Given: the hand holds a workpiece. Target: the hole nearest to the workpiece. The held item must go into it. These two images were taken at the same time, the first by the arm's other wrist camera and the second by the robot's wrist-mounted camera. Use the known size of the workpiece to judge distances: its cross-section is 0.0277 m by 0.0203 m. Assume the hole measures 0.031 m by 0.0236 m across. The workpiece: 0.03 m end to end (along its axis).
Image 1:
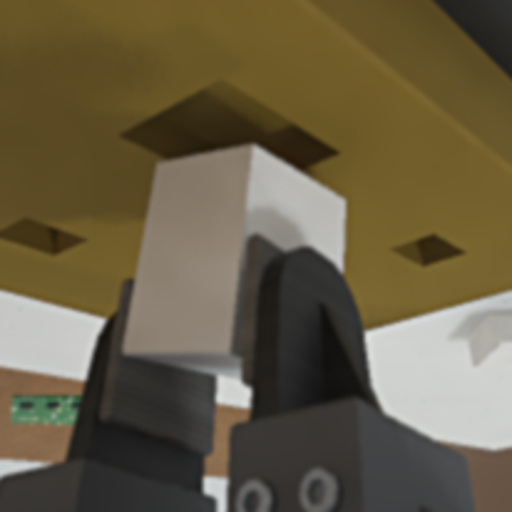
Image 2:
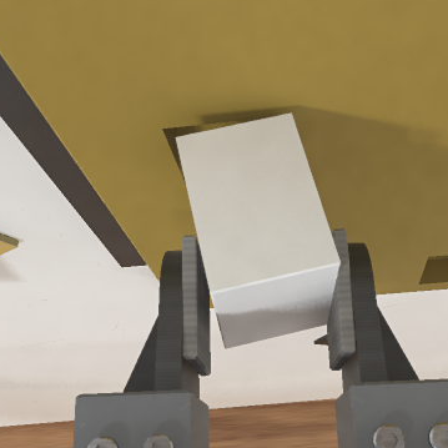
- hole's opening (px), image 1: x=233, y=144
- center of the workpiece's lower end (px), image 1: x=254, y=180
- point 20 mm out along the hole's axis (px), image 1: x=233, y=258
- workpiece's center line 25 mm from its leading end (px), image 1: x=237, y=335
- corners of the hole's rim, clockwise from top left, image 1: x=117, y=135, x=221, y=78, x=341, y=153, x=242, y=196
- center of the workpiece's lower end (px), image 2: x=238, y=169
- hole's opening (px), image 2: x=238, y=167
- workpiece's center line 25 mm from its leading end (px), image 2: x=270, y=286
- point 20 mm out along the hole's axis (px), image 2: x=242, y=258
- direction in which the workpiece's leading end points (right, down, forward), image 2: [-0.23, -0.88, 0.42]
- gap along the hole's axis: 4.3 mm
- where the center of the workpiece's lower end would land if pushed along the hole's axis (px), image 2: x=237, y=150
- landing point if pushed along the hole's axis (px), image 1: x=254, y=159
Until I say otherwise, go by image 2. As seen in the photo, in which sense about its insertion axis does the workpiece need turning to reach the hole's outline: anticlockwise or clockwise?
anticlockwise
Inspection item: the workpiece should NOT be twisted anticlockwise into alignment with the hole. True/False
False
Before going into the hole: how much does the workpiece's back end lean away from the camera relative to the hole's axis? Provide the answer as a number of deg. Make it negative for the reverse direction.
-3
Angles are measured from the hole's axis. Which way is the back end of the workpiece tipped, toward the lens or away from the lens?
Toward the lens
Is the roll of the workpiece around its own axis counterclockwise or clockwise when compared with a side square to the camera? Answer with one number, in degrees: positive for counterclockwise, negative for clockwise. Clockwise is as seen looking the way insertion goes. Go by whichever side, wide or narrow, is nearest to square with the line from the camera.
-5
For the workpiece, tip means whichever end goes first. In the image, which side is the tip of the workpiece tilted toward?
Left
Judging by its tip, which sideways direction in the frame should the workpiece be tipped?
Right
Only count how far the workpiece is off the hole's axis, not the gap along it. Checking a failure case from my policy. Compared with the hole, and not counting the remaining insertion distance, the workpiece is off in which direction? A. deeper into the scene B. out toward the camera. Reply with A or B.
B
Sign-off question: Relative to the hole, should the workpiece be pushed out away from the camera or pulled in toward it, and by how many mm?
Out away from the camera, 6.3 mm
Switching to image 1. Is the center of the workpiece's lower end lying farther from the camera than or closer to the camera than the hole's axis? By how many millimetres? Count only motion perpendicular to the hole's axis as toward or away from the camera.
farther, 5.2 mm
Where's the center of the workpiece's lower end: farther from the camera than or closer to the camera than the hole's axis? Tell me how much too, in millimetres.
farther, 5.2 mm
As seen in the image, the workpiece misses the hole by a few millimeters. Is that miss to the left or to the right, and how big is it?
To the right, 3.6 mm
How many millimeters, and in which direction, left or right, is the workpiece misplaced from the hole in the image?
3.6 mm, right
